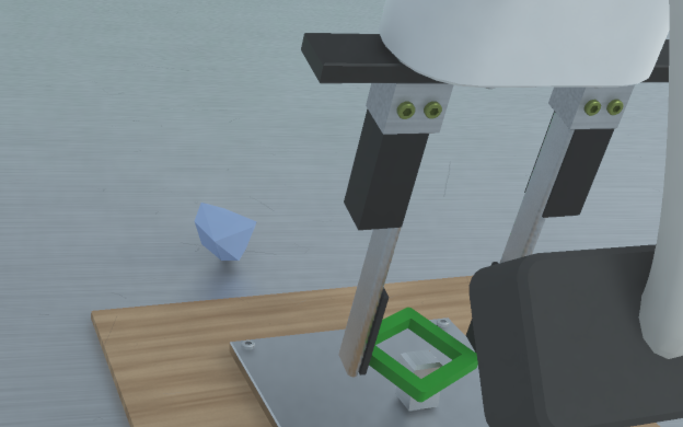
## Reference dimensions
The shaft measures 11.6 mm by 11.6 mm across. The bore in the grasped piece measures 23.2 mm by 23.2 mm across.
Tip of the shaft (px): (422, 357)
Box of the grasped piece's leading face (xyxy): [344, 316, 478, 404]
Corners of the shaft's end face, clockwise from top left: (405, 352), (428, 349), (439, 362), (416, 365)
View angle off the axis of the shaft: 61°
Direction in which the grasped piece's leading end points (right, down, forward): [-0.26, 0.87, 0.42]
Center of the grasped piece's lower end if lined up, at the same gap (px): (424, 341)
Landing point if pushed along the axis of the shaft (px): (410, 374)
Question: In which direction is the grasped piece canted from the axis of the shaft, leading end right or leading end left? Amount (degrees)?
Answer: Left, 9°
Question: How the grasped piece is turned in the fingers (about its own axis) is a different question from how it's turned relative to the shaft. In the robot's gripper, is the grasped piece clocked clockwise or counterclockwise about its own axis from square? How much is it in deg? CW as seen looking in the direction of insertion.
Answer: Counterclockwise, 27°
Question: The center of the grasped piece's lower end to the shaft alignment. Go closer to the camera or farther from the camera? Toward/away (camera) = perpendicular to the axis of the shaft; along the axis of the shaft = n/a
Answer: Farther
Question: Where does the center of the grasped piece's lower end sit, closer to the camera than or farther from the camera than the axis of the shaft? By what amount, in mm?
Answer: Closer, 13 mm
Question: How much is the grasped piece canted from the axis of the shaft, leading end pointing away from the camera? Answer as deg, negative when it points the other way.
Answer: +7
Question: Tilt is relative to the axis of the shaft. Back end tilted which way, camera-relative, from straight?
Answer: Toward the camera.
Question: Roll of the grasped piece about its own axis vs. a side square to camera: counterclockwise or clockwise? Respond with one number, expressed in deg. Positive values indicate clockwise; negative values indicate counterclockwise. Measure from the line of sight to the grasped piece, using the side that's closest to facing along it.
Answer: +28
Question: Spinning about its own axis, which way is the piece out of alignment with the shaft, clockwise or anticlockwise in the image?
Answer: It's out anticlockwise.
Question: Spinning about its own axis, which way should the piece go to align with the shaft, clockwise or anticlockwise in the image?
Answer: It should go clockwise.
